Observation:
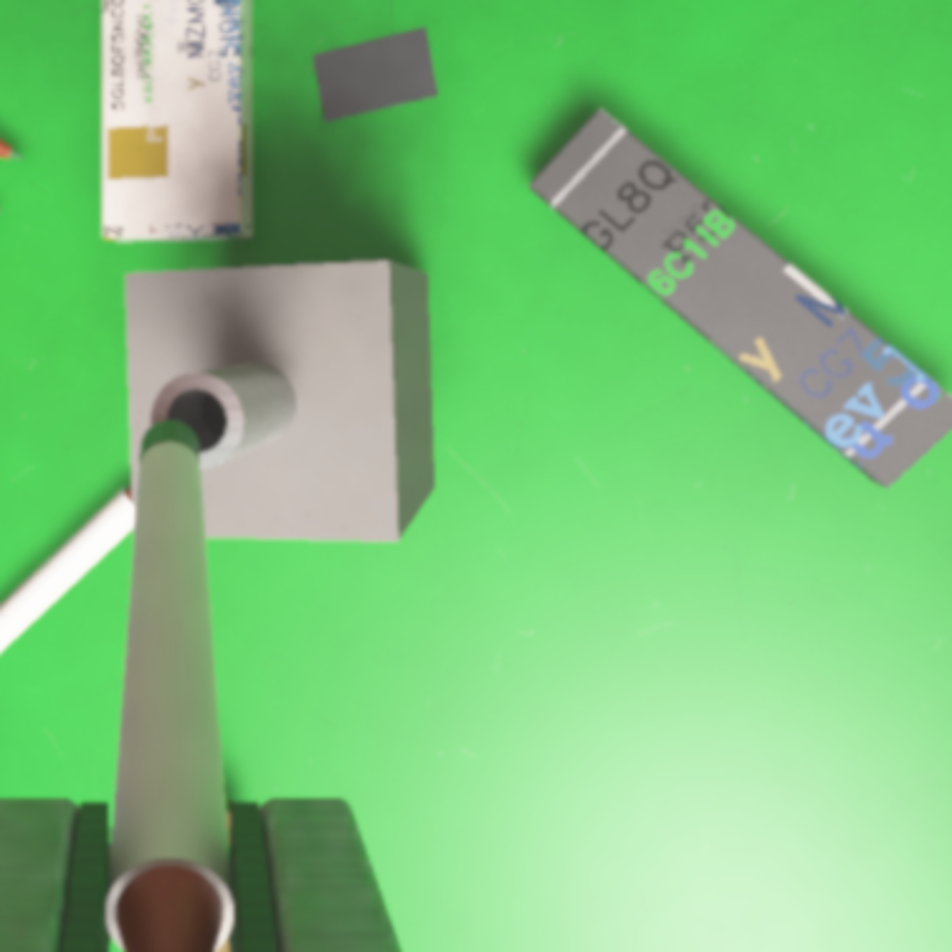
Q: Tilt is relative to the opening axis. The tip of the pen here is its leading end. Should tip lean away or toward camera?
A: toward

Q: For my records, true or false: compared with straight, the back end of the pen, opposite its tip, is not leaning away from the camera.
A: True

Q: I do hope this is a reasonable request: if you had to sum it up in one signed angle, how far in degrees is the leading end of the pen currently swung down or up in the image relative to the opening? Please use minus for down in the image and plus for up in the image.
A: +17°

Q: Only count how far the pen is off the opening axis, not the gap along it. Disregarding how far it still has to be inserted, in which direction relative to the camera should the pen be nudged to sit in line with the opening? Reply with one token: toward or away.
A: toward

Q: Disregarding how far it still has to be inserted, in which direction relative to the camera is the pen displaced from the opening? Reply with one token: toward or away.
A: away

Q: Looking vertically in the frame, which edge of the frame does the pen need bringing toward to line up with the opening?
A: The top edge

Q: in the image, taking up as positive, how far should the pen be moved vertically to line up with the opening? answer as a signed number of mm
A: +2.5 mm

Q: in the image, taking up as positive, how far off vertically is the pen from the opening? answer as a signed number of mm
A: -2.5 mm
